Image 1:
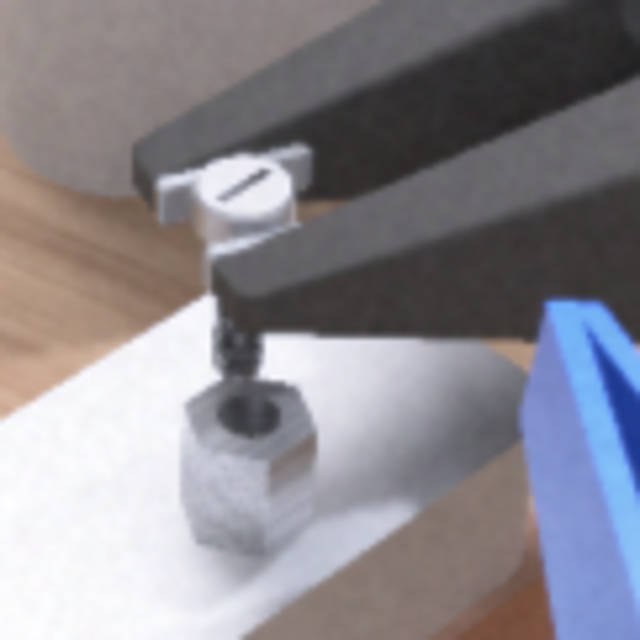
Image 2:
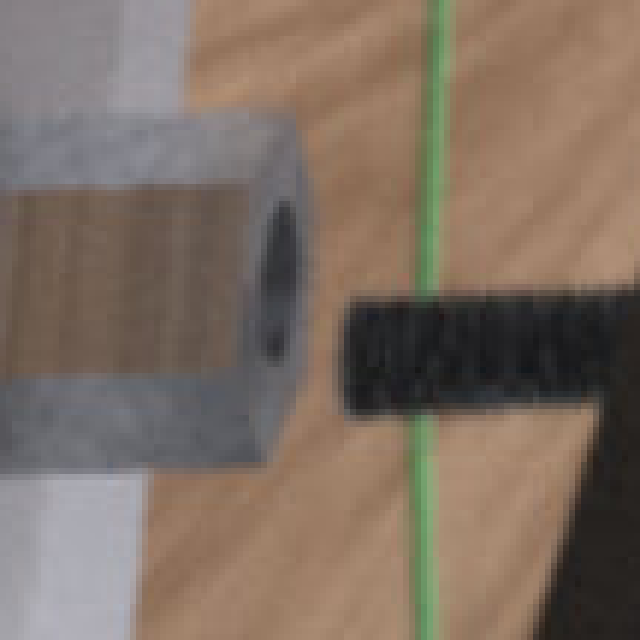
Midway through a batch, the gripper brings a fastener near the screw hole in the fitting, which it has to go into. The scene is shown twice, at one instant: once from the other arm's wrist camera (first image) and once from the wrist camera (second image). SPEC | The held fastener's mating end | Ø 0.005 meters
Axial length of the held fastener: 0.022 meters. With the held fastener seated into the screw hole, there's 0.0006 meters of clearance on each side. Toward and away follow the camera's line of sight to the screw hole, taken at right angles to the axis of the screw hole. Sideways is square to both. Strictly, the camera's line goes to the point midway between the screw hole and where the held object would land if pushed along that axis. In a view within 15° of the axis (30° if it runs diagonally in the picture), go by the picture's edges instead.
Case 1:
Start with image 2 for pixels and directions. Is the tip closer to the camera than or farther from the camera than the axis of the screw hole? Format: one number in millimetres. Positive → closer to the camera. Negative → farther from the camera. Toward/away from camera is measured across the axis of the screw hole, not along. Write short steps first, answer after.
Image 2: tip at [348, 358], screw hole at [280, 282]
Image 1: tip at [237, 365], screw hole at [249, 416]
Let g be the gap along the axis, d the offset away from image 2's camera, and s the offset downward in image 2
s ≈ 2.9 mm
In image 2 it looks 3.0 mm out along the axis: 0.97 g + 0.24 d = 3.0
In image 1 it looks -1.4 mm across the axis (right is positive): -0.76 d + 0.65 s = -1.4
Solving: g = 2.0 mm, d = 4.3 mm
So: -4.3
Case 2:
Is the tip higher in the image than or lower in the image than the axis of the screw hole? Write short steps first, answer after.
Tip at [348, 358], screw hole at [280, 282]
Gap along the axis ≈ 2.0 mm
Pushed straight in, it lands at [300, 359]
Its miss has a component of 78.4 px down in the image
Scale that way ≈ 27.11 px/mm
Offset = 78.4 / 27.11 = 2.9 mm
So: Lower
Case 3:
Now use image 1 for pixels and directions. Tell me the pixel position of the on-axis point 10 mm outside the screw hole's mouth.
[252, 335]
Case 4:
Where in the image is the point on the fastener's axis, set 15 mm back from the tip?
[241, 244]
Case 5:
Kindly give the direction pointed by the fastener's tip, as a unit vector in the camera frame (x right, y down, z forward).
[0.05, 0.76, 0.65]
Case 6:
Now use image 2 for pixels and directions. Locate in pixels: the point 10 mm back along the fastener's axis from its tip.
[586, 346]
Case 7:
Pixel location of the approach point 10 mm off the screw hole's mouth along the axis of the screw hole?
[524, 274]
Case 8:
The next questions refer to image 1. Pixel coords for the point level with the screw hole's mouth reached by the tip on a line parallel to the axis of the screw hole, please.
[236, 381]
